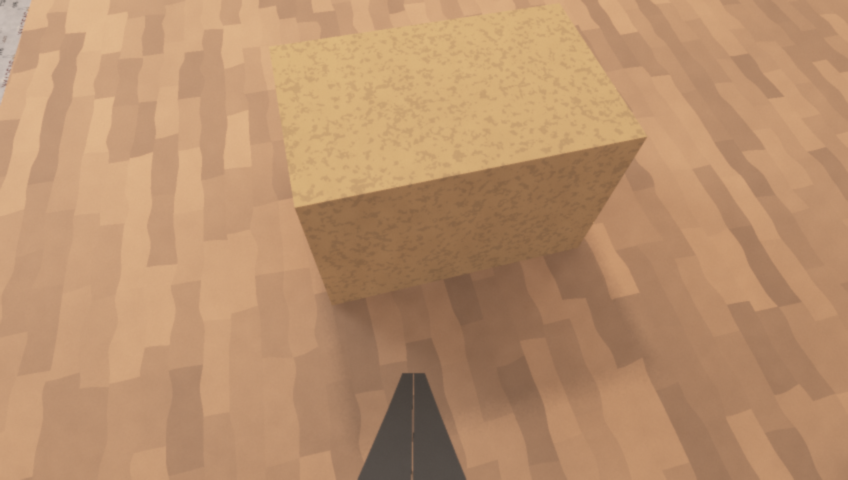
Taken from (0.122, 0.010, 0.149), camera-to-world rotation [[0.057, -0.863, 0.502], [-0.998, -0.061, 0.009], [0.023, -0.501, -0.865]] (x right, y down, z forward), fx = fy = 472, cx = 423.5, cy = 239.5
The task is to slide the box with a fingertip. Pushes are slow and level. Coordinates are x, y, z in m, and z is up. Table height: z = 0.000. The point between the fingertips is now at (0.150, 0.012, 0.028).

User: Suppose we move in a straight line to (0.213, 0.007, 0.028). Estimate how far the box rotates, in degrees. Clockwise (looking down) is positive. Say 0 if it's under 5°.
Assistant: 0

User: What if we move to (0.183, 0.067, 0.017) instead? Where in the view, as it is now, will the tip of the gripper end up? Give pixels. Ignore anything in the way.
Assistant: (243, 272)
